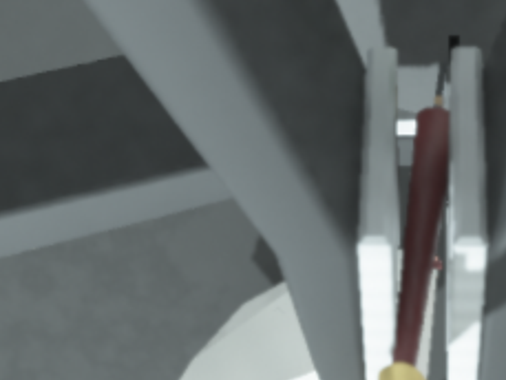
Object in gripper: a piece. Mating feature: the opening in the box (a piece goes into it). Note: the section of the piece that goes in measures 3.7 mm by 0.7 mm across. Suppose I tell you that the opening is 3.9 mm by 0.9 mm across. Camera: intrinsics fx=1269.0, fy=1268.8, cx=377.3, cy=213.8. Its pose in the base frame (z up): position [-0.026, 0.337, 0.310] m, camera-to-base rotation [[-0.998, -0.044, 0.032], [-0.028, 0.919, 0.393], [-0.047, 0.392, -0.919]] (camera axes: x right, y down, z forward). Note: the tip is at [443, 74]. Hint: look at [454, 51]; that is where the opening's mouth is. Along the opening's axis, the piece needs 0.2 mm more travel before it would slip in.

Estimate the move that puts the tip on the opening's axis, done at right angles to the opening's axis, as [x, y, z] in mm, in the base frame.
[-0.8, -2.4, 1.4]
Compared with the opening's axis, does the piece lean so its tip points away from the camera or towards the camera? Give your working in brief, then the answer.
If it were straight, the piece would be seen about 47° from end-on
It's seen about 49° from end-on
Its rear end leans 49 - 47 = 2° away from the camera, so its tip points towards the camera
=> towards
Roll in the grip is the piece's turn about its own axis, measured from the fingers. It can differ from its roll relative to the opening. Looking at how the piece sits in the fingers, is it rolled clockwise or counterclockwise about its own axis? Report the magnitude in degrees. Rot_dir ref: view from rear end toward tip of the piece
0°
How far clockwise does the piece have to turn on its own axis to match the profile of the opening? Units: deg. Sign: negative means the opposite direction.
-2
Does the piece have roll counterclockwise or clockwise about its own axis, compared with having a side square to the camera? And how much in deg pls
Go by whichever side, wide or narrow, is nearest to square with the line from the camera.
4° counterclockwise
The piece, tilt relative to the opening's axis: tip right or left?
right
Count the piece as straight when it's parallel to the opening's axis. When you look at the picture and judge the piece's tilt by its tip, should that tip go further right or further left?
The tip should go further left.
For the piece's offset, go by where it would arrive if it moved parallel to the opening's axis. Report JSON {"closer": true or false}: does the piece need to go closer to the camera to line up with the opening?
{"closer": true}
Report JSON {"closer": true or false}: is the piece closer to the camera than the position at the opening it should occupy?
{"closer": false}
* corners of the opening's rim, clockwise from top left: [448, 35], [459, 35], [459, 66], [449, 66]
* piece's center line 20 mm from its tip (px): [417, 260]
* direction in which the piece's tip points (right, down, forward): [0.13, -0.82, 0.56]
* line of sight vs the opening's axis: 46°
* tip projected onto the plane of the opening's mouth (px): [443, 72]
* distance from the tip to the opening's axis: 2.9 mm
